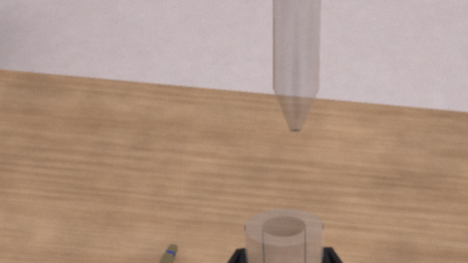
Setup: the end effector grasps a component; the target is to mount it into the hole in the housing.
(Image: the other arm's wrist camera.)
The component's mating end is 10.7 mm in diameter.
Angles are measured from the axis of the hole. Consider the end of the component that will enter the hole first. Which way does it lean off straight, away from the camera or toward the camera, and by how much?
Toward the camera, 11°

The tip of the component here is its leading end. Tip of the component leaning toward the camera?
Yes

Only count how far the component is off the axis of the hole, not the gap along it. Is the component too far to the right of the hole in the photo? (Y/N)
Y

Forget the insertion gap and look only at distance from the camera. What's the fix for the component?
Move it away from the camera.
